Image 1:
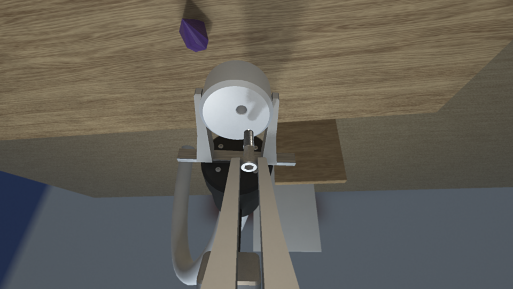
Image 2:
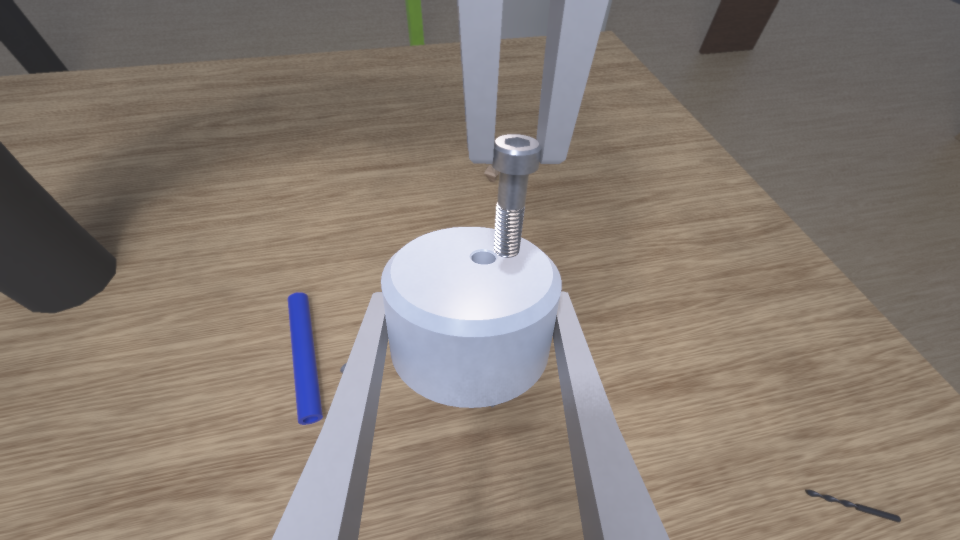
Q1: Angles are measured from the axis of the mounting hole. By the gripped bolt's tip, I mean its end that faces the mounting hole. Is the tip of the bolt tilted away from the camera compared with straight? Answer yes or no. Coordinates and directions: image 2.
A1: yes
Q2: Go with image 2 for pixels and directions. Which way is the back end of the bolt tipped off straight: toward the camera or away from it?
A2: The back end is tipped toward the camera.
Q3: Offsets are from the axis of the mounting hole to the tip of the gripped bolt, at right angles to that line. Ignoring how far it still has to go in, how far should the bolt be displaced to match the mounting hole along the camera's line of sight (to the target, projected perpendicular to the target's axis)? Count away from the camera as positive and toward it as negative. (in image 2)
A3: +10 mm
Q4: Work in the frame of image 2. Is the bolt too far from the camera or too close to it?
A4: Too close to the camera, by 10 mm.
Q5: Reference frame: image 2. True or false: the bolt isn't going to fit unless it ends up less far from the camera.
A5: False
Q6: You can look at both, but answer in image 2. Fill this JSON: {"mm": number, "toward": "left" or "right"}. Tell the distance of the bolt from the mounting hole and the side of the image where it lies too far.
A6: {"mm": 5, "toward": "right"}
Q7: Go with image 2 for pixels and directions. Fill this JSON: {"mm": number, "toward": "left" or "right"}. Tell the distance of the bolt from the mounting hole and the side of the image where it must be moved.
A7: {"mm": 5, "toward": "left"}
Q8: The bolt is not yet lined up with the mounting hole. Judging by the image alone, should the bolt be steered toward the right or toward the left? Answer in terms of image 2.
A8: Toward the left
